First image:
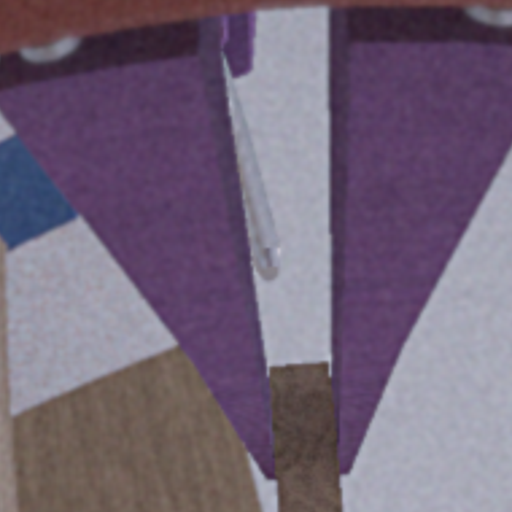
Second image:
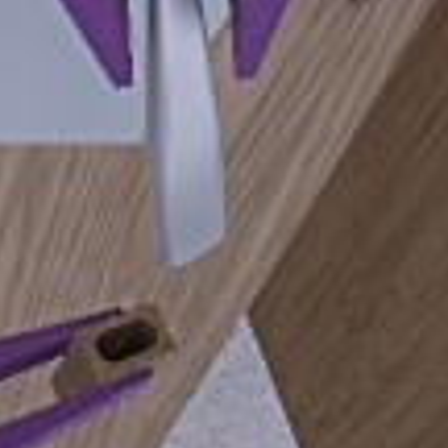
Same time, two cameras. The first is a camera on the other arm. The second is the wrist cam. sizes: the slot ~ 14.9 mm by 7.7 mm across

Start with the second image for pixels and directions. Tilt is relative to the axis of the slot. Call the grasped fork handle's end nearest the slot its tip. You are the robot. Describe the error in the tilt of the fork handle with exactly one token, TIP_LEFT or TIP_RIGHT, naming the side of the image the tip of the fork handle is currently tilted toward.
TIP_RIGHT

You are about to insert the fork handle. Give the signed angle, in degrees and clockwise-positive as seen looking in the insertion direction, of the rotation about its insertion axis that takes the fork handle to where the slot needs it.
+6°

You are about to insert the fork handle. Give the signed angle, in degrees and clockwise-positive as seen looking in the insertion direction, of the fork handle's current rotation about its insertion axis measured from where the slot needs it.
-6°

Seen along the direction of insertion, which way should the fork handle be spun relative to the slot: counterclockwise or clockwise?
It should be spun clockwise.

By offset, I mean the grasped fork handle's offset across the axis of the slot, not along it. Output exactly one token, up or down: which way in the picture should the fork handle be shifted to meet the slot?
down

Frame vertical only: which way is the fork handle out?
Toward the top

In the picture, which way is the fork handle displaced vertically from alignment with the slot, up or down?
Up

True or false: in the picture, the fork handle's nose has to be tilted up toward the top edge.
True

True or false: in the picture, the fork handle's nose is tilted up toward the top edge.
False

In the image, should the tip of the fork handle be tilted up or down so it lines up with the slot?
up

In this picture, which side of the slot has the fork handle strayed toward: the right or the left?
It has strayed toward the right.

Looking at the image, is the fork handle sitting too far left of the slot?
No

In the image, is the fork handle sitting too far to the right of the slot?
Yes

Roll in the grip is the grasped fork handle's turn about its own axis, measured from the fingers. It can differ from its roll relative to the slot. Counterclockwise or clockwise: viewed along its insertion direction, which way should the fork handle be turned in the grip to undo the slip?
It should be turned clockwise in the grip.
